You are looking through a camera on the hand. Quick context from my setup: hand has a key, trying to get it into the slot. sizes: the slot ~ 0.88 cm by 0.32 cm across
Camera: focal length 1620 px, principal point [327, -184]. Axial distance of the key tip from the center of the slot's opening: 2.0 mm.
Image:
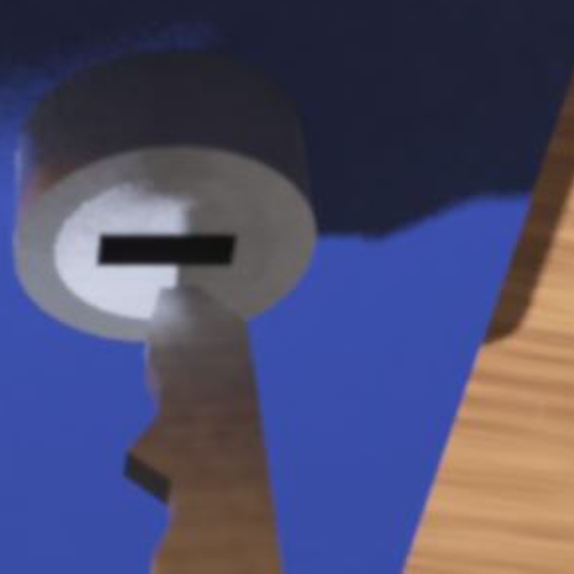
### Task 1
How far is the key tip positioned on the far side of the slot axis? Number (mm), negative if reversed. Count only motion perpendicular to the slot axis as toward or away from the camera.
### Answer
+2.6
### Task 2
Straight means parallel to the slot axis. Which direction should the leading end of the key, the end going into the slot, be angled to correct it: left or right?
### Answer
right
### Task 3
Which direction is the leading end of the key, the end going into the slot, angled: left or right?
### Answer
left
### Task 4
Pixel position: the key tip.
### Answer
[177, 299]
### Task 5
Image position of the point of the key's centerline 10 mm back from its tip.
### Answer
[191, 436]
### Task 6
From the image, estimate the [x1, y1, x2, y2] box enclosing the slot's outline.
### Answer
[95, 233, 237, 265]
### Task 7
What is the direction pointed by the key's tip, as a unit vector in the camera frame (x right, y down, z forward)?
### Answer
[-0.16, -0.58, 0.80]
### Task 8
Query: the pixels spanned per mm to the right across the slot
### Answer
15.6
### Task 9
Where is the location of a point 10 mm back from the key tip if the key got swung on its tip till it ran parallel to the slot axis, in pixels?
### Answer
[186, 438]
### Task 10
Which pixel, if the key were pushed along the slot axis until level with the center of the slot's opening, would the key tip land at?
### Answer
[176, 274]
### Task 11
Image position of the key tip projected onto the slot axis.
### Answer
[168, 274]
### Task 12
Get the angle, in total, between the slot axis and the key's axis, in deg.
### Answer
2
